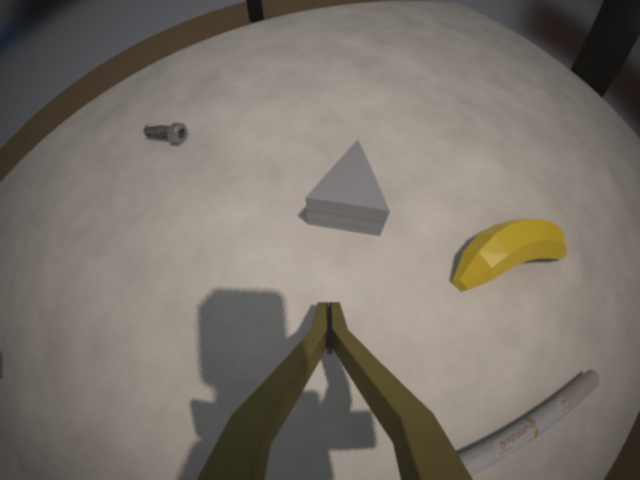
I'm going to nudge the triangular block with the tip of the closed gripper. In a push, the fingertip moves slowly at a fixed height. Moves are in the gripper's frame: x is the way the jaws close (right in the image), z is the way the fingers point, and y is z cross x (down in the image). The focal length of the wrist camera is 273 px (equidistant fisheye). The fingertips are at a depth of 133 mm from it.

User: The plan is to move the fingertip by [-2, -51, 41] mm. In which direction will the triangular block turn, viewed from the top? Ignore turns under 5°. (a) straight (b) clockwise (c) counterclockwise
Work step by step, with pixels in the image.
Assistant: The push goes from [328, 310] to [324, 201].
In the image, it goes mostly up.
The center of mass is at [349, 194].
The push's line passes left of the center of mass.
Pushing up, left of the center of mass, turns it clockwise.
Answer: b
